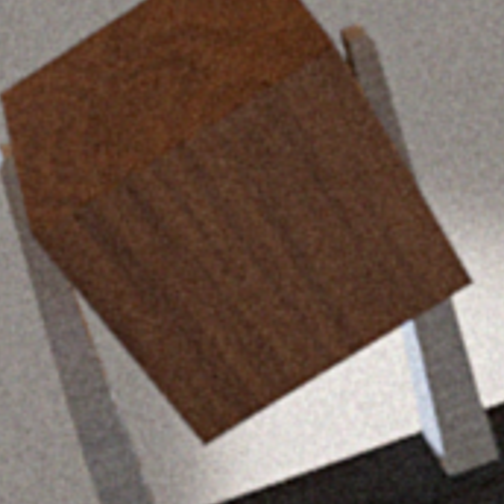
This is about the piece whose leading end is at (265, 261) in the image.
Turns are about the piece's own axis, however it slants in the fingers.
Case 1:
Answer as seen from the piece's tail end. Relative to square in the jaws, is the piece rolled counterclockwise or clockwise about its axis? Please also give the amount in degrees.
Clockwise, 16°
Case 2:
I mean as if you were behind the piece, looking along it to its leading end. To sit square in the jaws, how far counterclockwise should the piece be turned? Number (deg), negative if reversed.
16
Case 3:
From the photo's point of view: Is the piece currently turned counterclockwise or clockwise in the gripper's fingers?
Counterclockwise
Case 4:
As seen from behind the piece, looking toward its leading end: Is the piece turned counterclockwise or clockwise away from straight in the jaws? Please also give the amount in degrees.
Clockwise, 16°
